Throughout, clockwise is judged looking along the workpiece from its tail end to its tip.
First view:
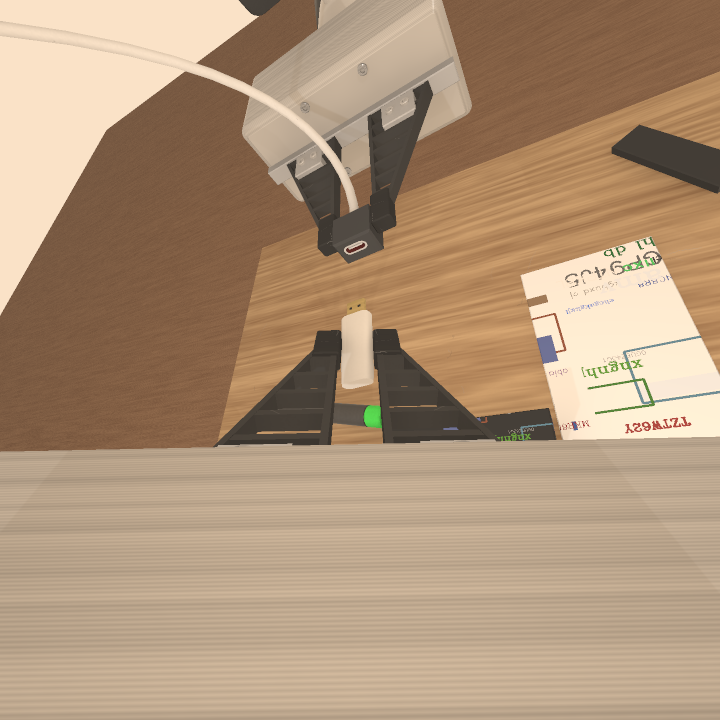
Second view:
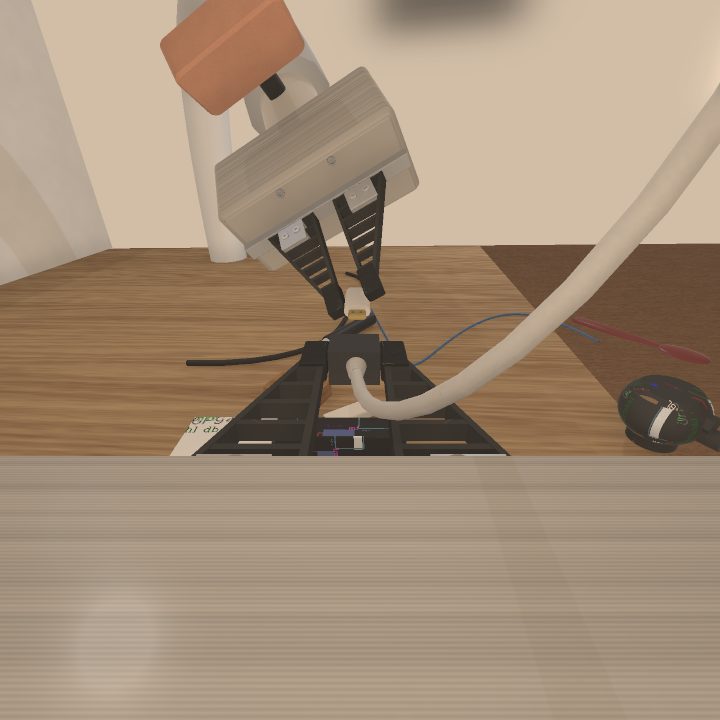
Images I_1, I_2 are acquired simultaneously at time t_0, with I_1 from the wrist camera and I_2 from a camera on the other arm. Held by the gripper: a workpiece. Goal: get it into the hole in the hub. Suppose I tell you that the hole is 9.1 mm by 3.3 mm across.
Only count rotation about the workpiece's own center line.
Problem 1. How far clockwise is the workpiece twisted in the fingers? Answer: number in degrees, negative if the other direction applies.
-29
